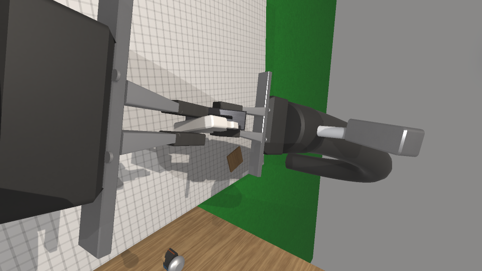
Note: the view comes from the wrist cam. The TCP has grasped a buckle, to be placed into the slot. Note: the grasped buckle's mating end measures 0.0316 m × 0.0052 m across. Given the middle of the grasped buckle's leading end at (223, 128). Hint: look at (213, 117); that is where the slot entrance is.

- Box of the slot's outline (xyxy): [194, 111, 232, 123]
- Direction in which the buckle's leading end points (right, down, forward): [0.48, 0.03, 0.88]
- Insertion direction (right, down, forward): [-0.05, -0.04, 1.00]

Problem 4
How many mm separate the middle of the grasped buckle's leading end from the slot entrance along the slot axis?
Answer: Hard to tell when looking along the axis: probably 0 to 19 mm. A side view would settle it.
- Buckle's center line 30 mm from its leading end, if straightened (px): (222, 128)
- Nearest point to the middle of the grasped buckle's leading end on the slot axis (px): (212, 117)
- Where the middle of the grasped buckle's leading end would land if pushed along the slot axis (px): (223, 128)

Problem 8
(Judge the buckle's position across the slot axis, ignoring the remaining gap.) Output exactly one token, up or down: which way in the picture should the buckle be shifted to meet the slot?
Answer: up

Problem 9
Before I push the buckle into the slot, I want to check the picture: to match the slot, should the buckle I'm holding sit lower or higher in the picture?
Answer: higher

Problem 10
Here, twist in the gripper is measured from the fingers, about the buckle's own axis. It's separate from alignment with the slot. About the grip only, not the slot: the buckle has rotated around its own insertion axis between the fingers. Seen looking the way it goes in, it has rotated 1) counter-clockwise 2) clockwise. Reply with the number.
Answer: 1

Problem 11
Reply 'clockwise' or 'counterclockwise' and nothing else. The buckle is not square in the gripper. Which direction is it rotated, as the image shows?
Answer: counterclockwise

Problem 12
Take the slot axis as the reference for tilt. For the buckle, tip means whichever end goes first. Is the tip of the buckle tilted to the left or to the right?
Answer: The tip is tilted to the right.

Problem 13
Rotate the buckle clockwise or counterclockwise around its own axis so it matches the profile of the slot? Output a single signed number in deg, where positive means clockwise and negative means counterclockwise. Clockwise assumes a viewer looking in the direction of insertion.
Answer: 13

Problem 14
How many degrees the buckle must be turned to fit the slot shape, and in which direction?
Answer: 13° clockwise

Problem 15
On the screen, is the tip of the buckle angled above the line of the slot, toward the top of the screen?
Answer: No

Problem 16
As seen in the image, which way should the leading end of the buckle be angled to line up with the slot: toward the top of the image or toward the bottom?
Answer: top
